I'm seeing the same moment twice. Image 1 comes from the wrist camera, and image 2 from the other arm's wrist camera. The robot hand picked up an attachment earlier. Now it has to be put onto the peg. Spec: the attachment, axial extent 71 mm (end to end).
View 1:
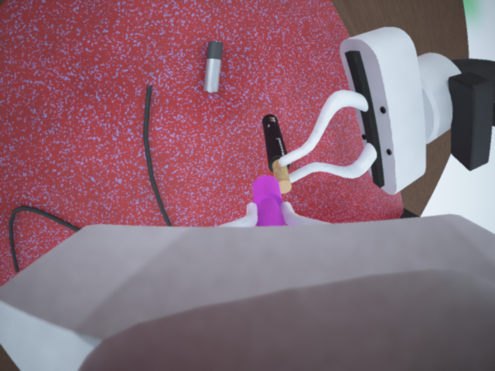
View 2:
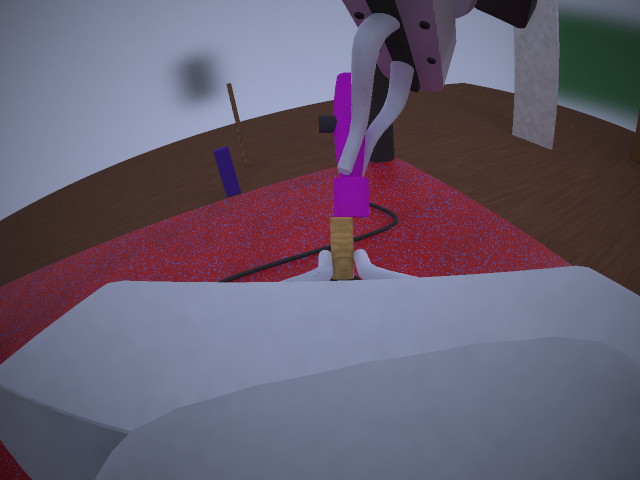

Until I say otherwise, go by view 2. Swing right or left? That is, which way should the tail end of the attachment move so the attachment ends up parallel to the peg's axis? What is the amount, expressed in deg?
0°

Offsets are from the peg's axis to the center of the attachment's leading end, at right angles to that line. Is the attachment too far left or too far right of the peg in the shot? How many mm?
Right, 4.7 mm

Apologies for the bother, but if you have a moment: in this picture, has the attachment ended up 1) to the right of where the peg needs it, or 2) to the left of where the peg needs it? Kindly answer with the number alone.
1

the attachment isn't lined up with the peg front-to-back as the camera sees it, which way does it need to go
forward, toward the camera

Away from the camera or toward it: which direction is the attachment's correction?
Toward the camera.

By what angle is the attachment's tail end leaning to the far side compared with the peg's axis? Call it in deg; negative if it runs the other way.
-1
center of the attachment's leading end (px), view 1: (265, 186)
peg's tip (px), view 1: (283, 187)
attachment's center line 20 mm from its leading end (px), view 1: (268, 207)
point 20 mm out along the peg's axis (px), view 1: (287, 208)
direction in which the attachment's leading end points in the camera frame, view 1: [-0.01, -0.57, 0.82]
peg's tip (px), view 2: (341, 217)
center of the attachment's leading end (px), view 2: (351, 217)
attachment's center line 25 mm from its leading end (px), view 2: (350, 164)
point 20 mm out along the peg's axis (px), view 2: (339, 172)
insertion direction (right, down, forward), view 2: [0.03, 1.00, 0.03]
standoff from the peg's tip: 0.3 mm
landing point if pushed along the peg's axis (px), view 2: (351, 217)
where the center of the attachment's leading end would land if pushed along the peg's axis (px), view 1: (265, 186)

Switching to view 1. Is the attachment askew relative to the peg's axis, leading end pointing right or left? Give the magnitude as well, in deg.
1° left
